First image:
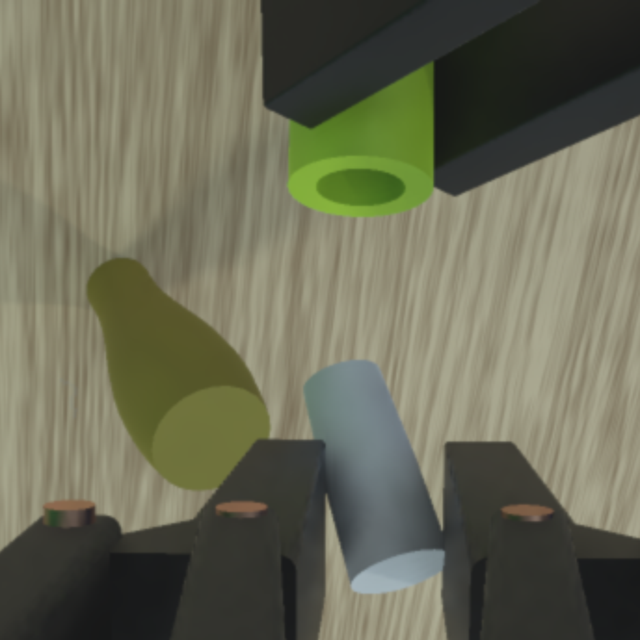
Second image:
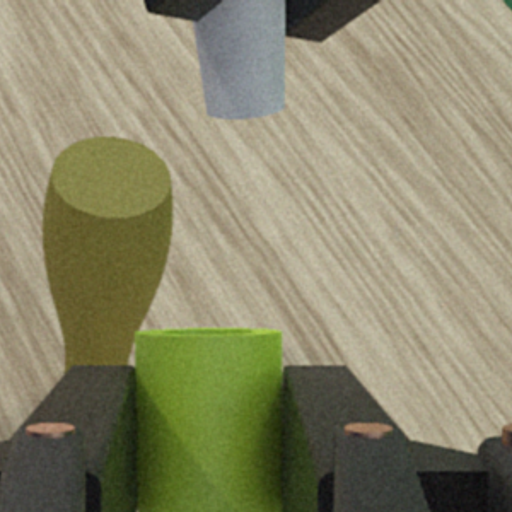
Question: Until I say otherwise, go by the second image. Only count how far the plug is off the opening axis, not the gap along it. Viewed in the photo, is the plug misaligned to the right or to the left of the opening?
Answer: Right
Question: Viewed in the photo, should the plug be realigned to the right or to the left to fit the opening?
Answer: Left
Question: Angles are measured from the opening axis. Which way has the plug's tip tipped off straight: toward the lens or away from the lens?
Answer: Away from the lens, by 18.8°.
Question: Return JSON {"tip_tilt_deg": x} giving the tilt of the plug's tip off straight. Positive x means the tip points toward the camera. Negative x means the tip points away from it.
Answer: {"tip_tilt_deg": -18.8}
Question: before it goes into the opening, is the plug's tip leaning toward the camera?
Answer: no
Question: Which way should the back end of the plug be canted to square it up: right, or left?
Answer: It should be canted right.
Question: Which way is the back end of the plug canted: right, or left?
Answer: It's canted left.
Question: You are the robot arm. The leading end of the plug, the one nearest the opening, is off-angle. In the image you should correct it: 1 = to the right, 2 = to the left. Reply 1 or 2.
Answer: 2
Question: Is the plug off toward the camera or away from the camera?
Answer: toward the camera
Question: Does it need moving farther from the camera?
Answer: Yes.
